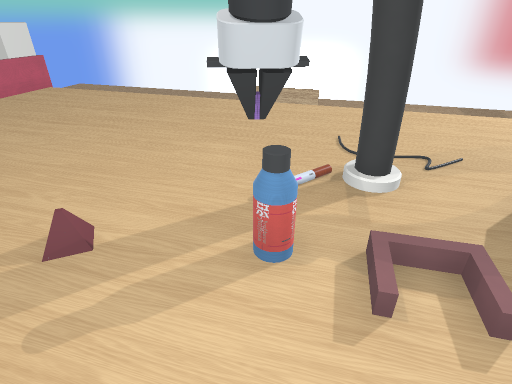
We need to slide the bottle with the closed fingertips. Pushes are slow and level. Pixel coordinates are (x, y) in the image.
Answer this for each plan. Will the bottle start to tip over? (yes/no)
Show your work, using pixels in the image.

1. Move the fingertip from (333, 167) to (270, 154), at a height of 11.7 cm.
Center of mass: (274, 210)
The push is 11.7 cm up, and the edge of the base is 2.3 cm past the center of mass.
Tipping takes table friction over about 0.2, and most tables have more.
Answer: yes
